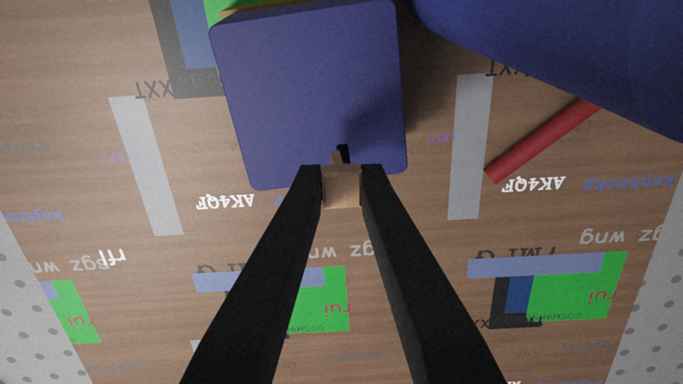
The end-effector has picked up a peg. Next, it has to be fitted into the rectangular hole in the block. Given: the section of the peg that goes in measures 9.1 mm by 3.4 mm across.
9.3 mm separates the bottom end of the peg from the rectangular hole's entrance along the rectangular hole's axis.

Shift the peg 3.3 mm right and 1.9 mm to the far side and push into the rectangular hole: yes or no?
No. Swing the peg's back end 6° left and 5° to the far side, pivoting on its tip. Twist it 7° counterclockwise, as seen from its back end. Then make that move, and slide it straight in.
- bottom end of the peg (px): (335, 162)
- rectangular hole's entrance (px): (343, 156)
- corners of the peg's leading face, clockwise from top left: (330, 150), (339, 150), (340, 173), (330, 173)
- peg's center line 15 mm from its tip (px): (339, 177)
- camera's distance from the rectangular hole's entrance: 16.9 cm
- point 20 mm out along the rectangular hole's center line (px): (344, 180)
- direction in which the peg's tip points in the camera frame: [-0.10, -0.42, 0.90]
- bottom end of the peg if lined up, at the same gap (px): (344, 166)
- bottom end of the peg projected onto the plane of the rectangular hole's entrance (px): (335, 151)
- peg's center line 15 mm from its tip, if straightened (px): (334, 181)
